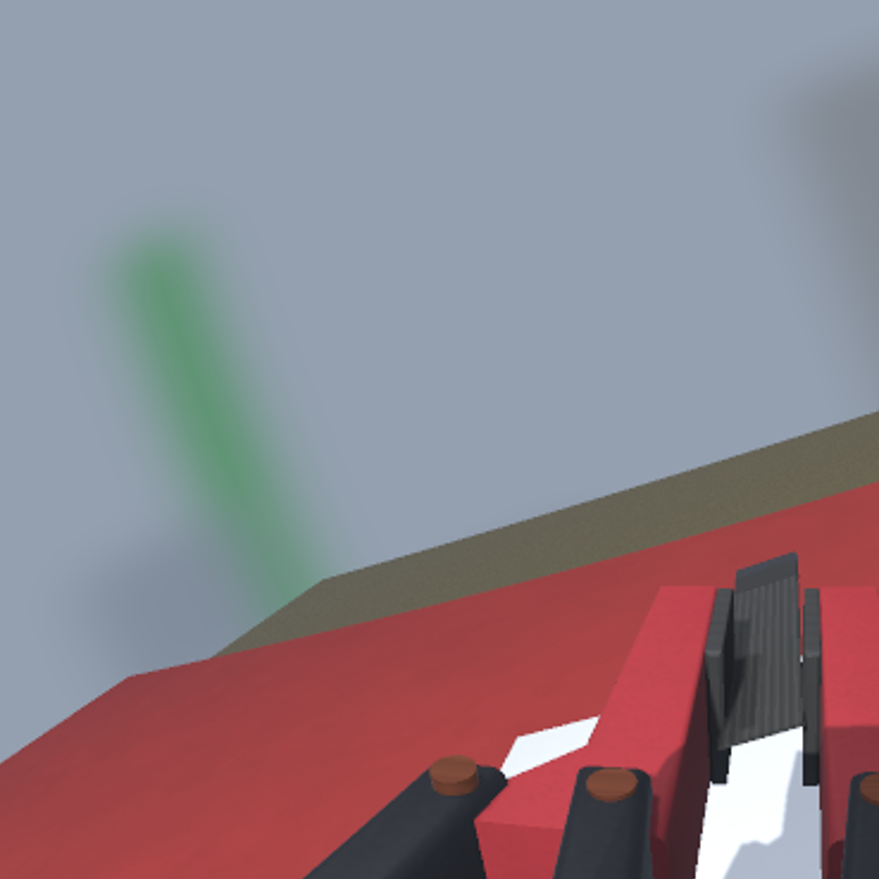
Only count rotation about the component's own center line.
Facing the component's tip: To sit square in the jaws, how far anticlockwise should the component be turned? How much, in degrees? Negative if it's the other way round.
20
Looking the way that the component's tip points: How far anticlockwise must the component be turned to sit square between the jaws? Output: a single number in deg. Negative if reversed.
-20
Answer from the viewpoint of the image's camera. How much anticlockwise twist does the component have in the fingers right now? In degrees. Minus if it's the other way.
20
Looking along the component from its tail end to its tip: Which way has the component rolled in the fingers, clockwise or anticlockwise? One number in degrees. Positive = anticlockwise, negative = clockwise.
20
